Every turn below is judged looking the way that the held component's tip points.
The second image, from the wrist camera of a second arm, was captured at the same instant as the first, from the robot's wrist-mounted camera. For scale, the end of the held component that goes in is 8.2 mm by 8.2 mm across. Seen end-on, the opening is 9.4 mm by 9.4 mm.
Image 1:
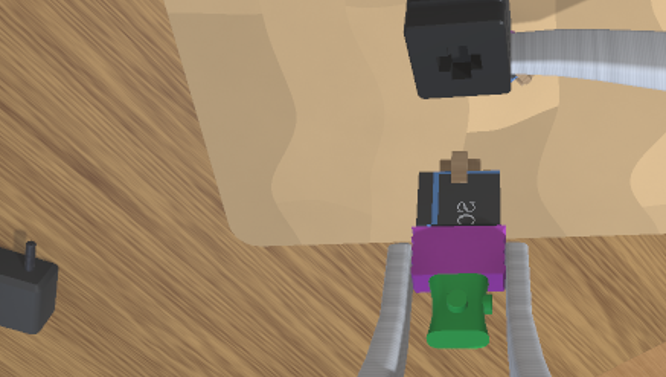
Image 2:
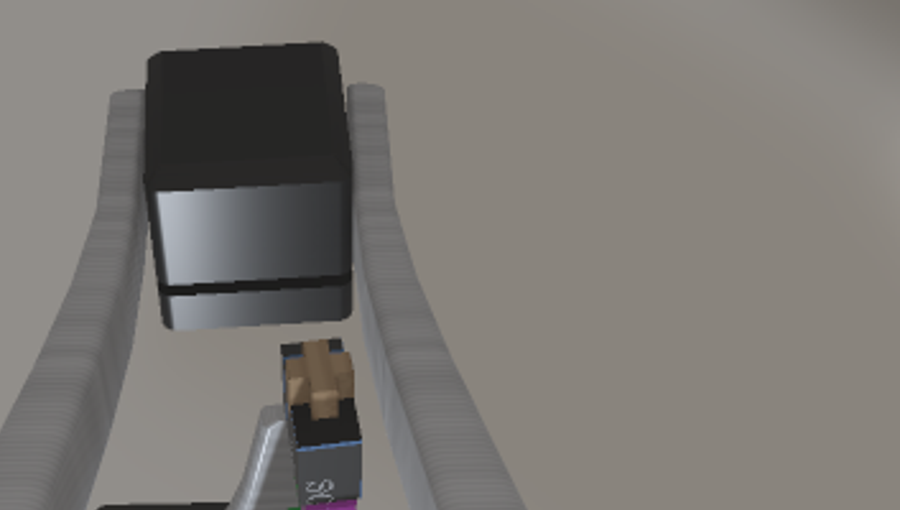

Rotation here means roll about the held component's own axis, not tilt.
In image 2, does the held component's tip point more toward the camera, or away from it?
toward
